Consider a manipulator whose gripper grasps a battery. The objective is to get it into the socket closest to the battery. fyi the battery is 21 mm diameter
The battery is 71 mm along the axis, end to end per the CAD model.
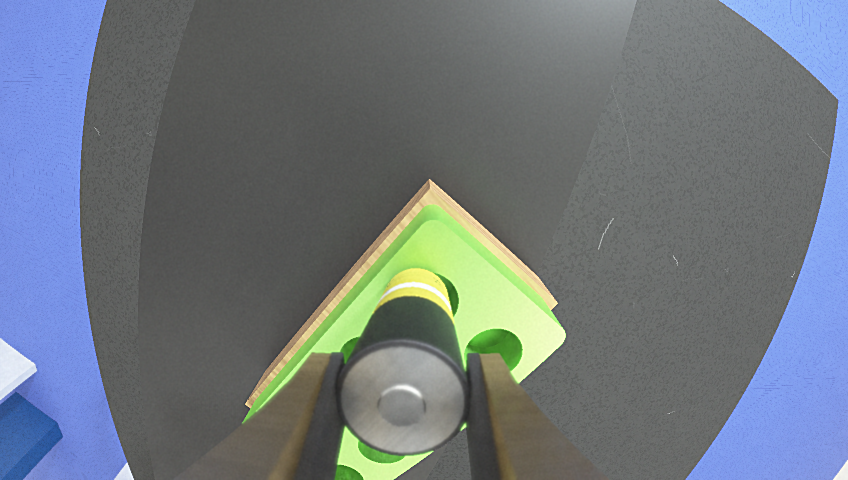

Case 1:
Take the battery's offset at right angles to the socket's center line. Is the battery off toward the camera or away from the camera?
toward the camera

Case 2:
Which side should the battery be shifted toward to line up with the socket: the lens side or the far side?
the far side

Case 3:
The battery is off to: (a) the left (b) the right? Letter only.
a

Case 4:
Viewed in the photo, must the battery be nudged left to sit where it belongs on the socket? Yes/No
No

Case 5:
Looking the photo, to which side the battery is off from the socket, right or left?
Left

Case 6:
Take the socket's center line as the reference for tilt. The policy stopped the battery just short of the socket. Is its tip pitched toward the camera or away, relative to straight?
Its tip is pitched away from the camera.

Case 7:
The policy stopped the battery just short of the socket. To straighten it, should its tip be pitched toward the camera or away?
Its tip should be pitched toward the camera.

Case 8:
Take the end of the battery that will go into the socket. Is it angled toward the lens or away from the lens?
Away from the lens
